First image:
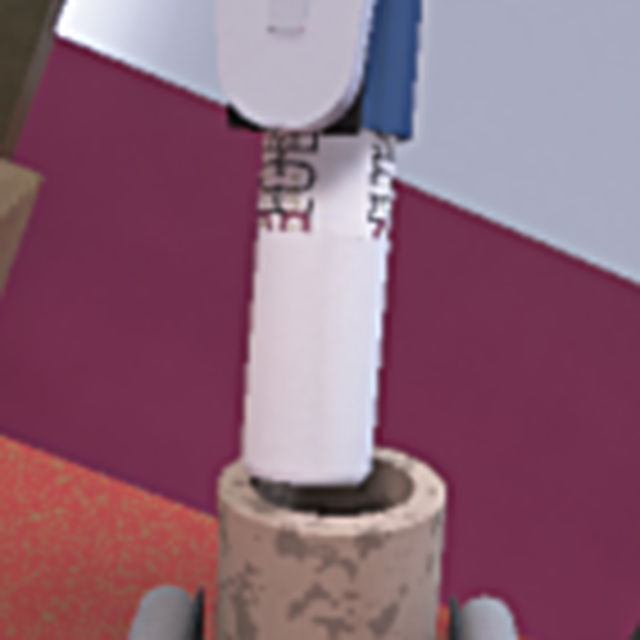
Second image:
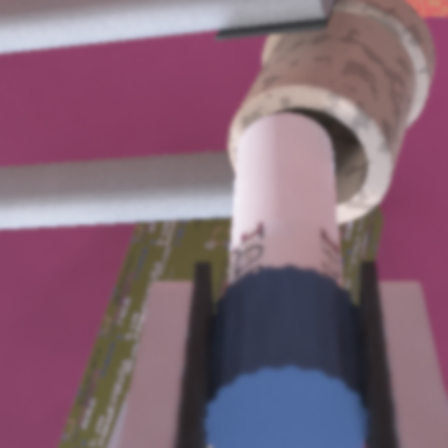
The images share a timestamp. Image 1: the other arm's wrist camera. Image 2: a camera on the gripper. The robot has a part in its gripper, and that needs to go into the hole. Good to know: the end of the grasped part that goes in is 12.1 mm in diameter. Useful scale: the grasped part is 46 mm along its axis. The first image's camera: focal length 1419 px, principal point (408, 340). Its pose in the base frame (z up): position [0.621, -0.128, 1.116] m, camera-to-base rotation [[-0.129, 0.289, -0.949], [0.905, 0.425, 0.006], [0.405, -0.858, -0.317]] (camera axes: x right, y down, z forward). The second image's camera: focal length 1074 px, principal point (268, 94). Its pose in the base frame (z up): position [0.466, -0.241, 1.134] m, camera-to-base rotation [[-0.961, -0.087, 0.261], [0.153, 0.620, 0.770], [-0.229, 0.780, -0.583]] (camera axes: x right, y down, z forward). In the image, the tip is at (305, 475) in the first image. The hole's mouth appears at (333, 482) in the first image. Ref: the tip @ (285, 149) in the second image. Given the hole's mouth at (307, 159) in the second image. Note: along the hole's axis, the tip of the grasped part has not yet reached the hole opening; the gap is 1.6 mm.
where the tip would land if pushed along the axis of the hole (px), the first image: (304, 490)
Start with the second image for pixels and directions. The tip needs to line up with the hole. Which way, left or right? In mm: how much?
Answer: 3.2 mm right
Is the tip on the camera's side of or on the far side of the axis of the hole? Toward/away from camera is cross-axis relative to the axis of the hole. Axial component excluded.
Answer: camera's side
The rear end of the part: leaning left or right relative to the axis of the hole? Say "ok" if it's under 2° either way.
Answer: right
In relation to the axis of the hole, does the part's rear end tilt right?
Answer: yes
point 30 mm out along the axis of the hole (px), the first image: (347, 172)
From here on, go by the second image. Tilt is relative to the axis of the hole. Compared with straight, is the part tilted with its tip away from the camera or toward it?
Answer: It's tilted with its tip away from the camera.
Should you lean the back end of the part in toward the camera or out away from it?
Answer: away
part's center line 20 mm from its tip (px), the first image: (321, 262)
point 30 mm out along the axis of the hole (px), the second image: (241, 316)
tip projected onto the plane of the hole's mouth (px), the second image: (288, 142)
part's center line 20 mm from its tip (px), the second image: (285, 247)
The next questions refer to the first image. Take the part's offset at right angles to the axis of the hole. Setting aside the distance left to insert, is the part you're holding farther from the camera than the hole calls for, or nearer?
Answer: Nearer
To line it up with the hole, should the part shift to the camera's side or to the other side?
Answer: the other side
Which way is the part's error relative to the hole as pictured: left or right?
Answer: Left
